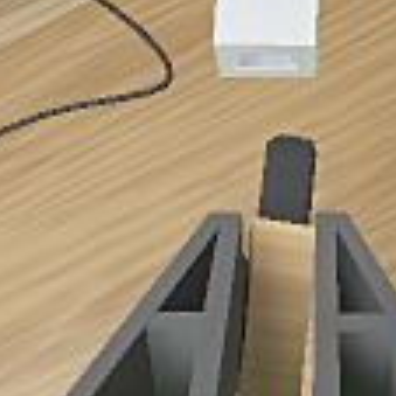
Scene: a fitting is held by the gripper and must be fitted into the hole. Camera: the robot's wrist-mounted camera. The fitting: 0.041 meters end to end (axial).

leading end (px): (294, 140)
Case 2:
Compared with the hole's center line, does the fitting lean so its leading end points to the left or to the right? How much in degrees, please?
5° right
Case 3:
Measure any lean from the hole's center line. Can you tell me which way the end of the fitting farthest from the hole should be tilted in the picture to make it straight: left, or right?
Right
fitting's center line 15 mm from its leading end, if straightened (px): (292, 269)
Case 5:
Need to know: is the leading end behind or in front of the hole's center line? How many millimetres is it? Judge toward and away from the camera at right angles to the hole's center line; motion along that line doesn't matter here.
8 mm behind
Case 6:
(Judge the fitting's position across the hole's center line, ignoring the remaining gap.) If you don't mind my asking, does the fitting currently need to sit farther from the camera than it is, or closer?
closer
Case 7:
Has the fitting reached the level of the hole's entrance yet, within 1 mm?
no
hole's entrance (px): (266, 61)
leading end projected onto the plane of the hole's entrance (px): (295, 96)
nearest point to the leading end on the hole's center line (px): (264, 108)
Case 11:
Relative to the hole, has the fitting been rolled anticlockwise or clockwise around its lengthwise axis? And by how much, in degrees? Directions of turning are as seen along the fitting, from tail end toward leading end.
Can't tell exactly from this view: probably between 25° clockwise and 7° anticlockwise. I'd look again from closer, or from another side.
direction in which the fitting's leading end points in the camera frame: [0.09, -0.89, 0.45]
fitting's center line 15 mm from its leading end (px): (280, 268)
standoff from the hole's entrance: 6 mm
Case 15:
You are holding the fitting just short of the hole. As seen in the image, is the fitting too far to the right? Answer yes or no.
Yes
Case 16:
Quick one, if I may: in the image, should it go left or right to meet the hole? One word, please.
left
